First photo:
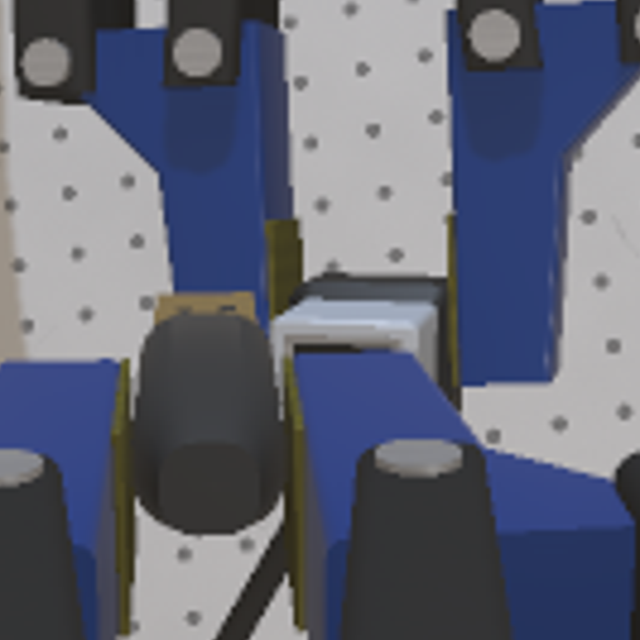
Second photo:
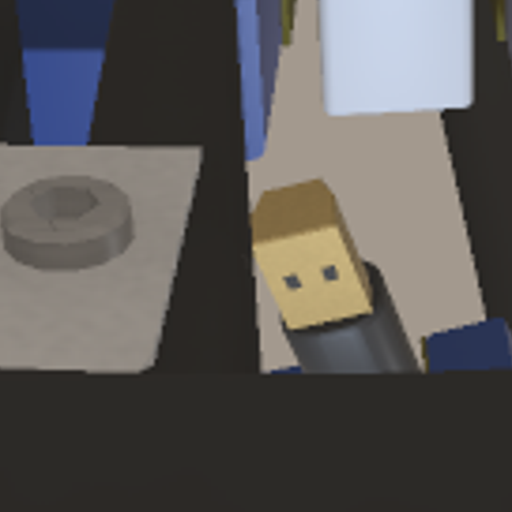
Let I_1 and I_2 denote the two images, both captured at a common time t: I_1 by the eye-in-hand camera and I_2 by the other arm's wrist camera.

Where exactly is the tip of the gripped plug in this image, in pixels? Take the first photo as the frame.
(205, 334)

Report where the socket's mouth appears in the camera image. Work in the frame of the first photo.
(341, 389)

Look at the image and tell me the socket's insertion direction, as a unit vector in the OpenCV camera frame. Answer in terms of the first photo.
[0.30, -0.06, 0.95]

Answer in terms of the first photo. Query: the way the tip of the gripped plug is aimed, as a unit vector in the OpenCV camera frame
[0.05, -0.18, 0.98]

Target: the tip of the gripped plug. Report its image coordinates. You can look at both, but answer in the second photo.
(291, 208)

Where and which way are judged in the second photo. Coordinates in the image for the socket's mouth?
(393, 80)

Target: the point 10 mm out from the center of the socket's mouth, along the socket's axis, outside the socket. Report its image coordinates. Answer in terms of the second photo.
(395, 170)

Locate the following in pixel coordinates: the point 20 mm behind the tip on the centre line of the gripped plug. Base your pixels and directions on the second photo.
(353, 348)

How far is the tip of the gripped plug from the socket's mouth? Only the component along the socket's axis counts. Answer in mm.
10 mm

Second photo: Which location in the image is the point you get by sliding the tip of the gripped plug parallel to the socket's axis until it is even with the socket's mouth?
(286, 118)

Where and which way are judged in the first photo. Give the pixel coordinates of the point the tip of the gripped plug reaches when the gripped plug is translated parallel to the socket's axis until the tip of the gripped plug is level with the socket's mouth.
(233, 318)

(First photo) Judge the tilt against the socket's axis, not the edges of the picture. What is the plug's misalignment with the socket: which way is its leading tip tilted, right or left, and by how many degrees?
Left, 15 degrees

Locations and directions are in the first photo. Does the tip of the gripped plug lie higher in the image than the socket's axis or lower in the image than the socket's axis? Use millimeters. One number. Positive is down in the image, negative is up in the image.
-6

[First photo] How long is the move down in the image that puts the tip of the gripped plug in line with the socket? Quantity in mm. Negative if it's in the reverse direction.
6

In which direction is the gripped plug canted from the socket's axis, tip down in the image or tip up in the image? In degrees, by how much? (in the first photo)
up, 6°

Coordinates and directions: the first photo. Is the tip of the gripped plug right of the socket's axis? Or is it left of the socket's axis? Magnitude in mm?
left, 10 mm

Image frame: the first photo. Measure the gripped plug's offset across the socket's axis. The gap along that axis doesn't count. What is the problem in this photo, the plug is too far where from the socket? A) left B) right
A

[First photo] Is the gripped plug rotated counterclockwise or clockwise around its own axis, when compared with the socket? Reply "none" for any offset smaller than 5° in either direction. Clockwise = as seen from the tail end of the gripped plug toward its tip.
none

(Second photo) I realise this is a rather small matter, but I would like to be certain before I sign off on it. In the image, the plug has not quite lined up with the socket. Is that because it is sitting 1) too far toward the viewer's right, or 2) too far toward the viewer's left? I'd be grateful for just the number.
2

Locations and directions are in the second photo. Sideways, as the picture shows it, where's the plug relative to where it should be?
Too far left
